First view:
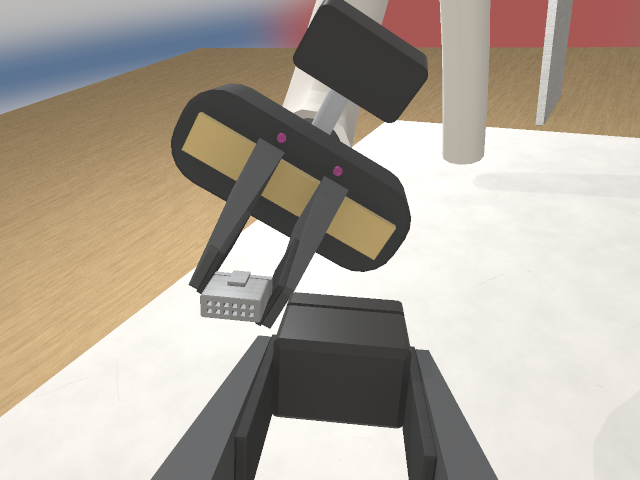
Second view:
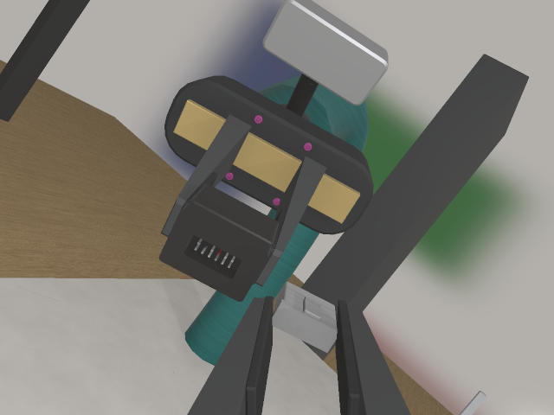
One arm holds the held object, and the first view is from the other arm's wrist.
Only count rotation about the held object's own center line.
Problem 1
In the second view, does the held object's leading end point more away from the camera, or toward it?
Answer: Away
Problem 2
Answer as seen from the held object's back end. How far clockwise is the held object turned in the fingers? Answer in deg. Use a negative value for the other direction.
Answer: 26
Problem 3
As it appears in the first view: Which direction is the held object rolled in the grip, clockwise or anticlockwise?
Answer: Anticlockwise
